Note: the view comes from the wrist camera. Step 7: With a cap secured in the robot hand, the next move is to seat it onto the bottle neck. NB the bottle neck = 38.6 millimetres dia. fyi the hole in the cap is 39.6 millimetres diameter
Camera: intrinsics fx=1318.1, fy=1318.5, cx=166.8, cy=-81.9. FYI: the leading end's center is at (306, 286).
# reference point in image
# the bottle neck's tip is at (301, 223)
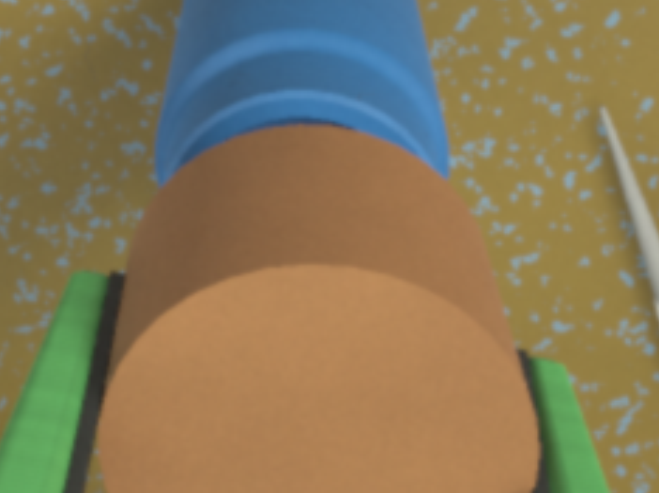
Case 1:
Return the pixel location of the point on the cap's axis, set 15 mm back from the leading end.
(311, 366)

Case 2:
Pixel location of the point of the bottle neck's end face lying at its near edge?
(299, 98)

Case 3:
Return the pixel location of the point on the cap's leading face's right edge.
(490, 287)

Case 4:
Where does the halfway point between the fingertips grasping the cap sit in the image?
(309, 340)

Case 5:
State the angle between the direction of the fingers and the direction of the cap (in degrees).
11

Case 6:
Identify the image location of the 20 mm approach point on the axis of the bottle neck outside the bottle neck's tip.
(302, 314)

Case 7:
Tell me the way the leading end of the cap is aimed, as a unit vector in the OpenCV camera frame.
[0.07, -0.31, 0.95]

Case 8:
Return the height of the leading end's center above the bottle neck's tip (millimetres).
18.2

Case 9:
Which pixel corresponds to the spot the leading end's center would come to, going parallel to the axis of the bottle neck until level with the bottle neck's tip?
(305, 206)

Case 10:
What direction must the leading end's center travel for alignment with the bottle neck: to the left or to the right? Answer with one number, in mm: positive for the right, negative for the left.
-0.6

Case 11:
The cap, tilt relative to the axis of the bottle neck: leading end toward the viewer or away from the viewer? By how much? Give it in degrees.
1 degree away

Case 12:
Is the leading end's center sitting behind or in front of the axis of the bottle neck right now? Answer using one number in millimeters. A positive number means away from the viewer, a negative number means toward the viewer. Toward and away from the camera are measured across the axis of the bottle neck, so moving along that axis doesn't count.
-2.6

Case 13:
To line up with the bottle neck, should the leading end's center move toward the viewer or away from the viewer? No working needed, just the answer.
Away
